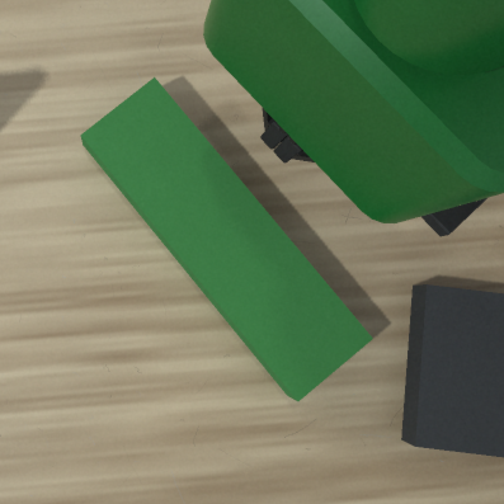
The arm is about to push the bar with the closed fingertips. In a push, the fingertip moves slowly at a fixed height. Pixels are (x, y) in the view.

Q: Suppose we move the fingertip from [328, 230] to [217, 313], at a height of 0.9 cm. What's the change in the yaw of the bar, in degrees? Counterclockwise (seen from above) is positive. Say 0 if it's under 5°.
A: -34

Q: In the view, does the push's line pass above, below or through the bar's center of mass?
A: Below it

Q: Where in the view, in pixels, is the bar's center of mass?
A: [221, 237]

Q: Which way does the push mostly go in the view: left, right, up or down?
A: left
